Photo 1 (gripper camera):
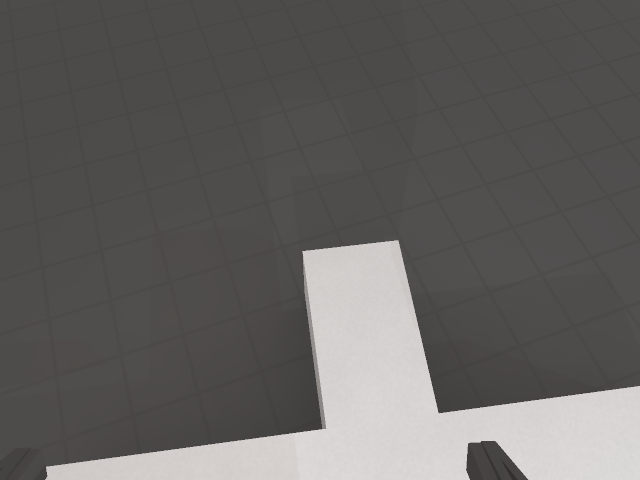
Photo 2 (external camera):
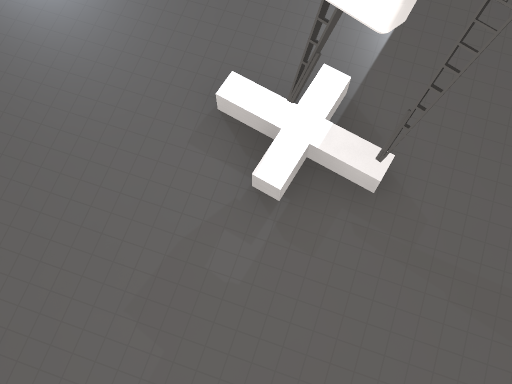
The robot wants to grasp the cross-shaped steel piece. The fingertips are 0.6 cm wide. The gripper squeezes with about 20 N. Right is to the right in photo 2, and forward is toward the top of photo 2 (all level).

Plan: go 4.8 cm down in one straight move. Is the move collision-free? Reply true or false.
false
